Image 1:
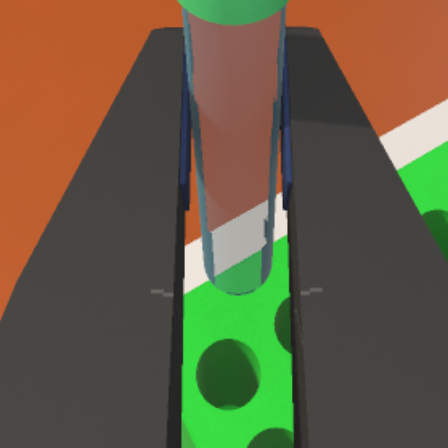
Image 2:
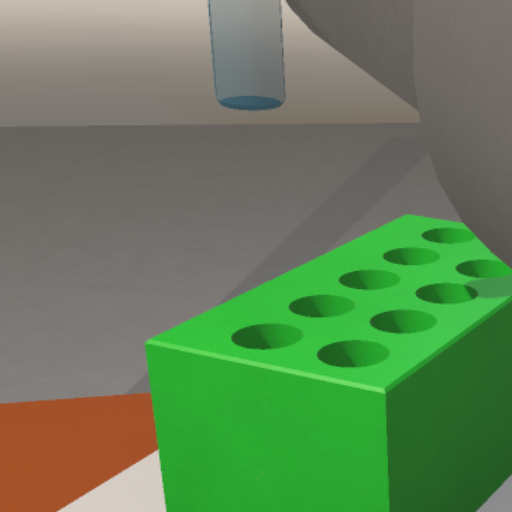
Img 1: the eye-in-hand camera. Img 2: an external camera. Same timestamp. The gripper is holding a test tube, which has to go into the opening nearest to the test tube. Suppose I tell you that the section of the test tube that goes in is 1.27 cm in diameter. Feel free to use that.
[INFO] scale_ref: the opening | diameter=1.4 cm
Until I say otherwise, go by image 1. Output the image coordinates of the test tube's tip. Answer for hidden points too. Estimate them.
(238, 261)
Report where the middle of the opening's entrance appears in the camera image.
(228, 373)
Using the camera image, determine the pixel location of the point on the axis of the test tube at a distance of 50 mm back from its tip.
(235, 122)
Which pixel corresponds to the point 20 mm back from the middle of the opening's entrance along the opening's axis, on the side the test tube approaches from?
(227, 337)
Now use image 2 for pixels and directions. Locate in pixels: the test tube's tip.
(251, 103)
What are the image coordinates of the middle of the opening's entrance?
(267, 336)
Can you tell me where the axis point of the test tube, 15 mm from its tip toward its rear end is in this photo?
(245, 20)
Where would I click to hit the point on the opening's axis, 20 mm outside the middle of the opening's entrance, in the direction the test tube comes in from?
(259, 240)
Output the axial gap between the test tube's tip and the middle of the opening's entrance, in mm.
45.4 mm
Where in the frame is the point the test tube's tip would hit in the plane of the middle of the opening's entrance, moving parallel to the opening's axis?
(268, 328)
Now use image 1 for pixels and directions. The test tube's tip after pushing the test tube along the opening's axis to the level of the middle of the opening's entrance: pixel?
(238, 353)
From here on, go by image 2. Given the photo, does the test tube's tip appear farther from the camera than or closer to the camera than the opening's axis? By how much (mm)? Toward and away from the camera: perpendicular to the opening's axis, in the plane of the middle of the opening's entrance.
Farther, 4.4 mm
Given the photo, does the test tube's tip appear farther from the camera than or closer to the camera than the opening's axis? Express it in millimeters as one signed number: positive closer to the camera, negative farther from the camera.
-4.4
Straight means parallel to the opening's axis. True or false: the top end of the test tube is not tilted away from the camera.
True
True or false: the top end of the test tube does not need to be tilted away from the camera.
False
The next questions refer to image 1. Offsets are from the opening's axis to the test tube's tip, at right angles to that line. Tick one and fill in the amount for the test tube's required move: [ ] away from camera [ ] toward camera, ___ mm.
Toward camera, 3.9 mm
